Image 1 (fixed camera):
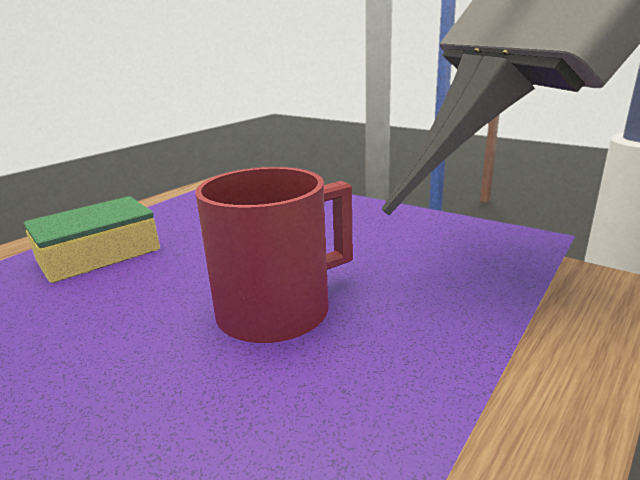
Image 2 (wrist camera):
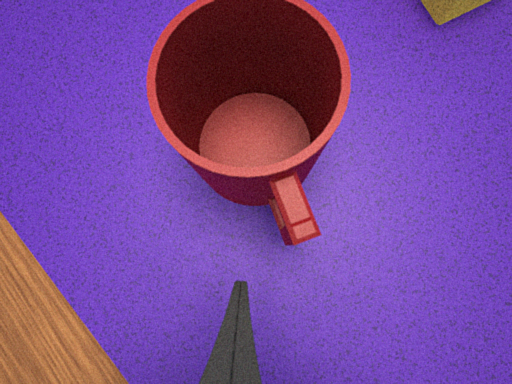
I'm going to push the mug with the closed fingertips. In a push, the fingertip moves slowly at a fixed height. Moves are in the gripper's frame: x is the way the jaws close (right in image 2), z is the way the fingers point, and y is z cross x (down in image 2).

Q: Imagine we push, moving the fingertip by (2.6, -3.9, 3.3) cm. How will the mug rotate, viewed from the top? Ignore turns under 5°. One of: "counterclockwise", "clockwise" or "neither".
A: counterclockwise

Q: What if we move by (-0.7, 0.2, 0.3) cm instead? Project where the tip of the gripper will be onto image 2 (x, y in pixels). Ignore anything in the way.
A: (227, 283)

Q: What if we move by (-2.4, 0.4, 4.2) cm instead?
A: (204, 232)

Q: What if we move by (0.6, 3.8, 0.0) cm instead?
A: (254, 339)

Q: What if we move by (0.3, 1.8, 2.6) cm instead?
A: (251, 272)
